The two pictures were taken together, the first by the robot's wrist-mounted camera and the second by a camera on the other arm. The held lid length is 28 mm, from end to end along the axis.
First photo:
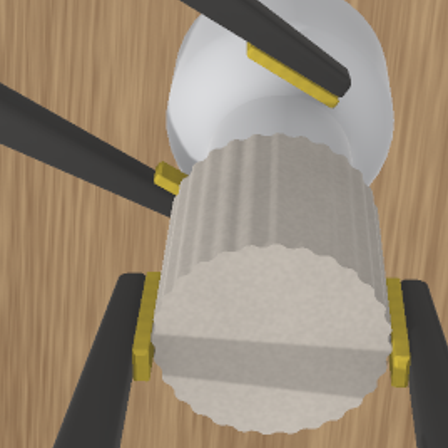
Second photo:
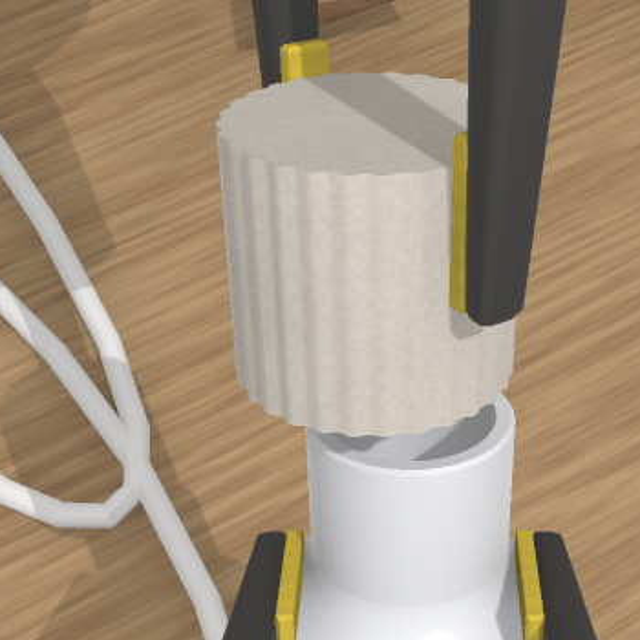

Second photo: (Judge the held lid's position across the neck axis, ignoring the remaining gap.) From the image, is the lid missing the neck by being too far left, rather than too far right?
Yes
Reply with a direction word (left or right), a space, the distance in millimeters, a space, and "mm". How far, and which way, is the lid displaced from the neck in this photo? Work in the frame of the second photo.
left 4.0 mm
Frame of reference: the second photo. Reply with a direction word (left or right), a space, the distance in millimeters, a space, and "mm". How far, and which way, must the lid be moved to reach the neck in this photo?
right 4.0 mm
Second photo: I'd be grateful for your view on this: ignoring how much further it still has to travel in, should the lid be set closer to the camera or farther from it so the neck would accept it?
farther
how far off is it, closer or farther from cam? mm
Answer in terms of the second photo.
closer, 3.1 mm
